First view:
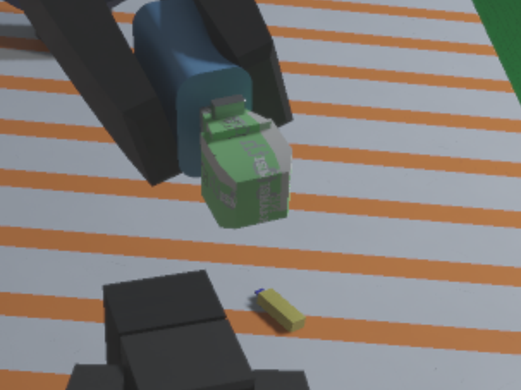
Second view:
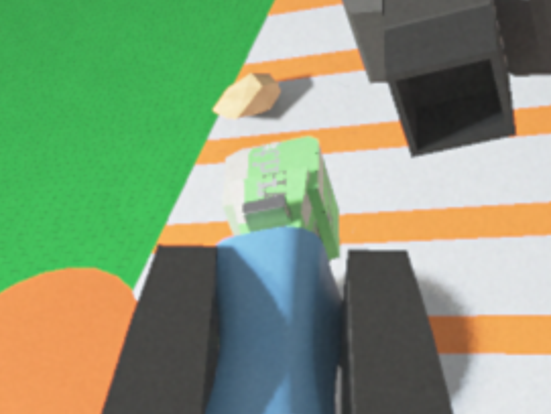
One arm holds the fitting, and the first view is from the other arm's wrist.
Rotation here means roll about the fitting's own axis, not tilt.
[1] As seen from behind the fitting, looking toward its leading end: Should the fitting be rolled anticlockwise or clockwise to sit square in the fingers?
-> clockwise
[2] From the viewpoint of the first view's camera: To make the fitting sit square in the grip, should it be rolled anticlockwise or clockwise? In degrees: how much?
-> anticlockwise, 16°
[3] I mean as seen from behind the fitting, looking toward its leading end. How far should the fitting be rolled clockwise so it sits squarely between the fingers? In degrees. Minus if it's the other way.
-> 16
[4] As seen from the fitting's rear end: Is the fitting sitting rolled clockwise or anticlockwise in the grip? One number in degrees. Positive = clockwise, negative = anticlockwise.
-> -16
